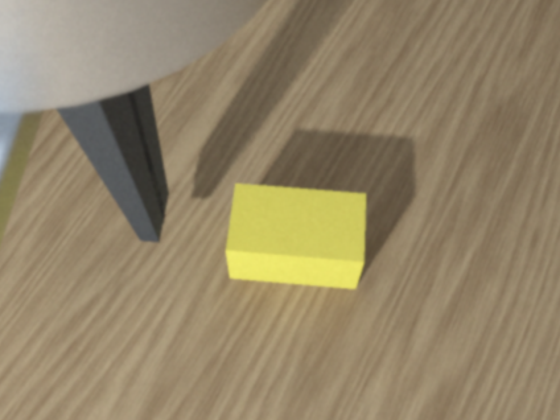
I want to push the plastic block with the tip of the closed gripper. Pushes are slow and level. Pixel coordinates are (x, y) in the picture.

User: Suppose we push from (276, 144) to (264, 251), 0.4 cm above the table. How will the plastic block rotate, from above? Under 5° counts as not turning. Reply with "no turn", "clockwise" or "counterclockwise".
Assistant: counterclockwise
